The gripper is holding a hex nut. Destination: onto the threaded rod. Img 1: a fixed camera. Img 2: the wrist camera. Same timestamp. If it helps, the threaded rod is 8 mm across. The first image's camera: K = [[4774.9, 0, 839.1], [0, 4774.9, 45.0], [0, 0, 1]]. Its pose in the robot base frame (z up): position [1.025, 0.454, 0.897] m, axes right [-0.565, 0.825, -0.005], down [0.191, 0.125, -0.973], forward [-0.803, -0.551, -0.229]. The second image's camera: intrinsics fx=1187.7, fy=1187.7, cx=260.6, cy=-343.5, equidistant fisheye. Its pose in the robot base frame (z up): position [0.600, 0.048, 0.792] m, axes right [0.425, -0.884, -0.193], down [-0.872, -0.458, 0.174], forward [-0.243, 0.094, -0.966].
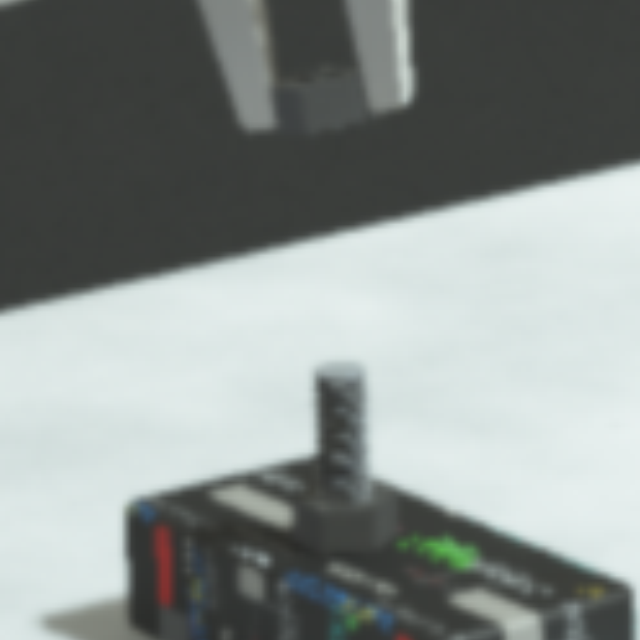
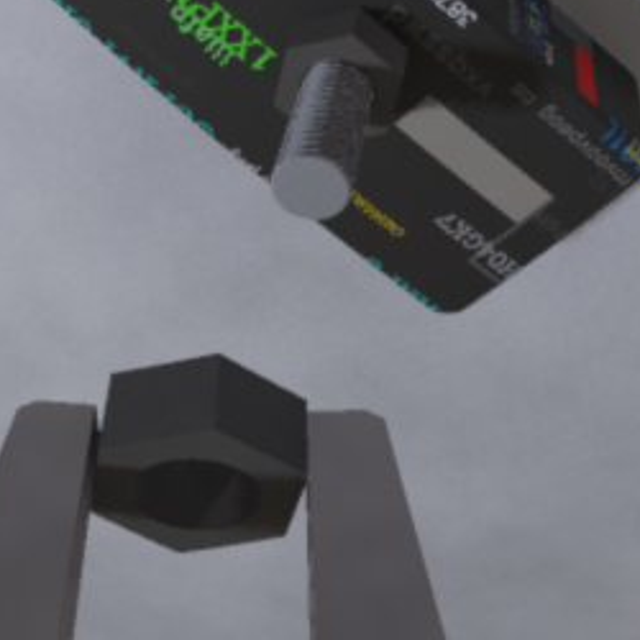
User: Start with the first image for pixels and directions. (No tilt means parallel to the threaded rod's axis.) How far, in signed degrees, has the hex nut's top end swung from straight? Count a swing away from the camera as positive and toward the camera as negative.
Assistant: +7°

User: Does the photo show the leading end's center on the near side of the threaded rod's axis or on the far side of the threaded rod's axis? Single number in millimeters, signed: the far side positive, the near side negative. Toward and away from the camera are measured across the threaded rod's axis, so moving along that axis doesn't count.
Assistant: -6.4
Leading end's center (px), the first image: [331, 124]
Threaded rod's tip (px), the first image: [340, 368]
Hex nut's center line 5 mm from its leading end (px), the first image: [324, 89]
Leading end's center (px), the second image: [200, 418]
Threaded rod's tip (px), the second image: [310, 189]
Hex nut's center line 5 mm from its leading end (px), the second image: [197, 474]
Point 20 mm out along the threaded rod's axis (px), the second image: [270, 326]
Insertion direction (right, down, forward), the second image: [0.19, -0.17, 0.97]
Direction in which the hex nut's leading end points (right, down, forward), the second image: [0.01, -0.24, 0.97]
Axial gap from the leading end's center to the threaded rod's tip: 37.1 mm
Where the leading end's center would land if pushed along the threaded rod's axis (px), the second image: [295, 134]
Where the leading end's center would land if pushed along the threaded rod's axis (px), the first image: [339, 381]
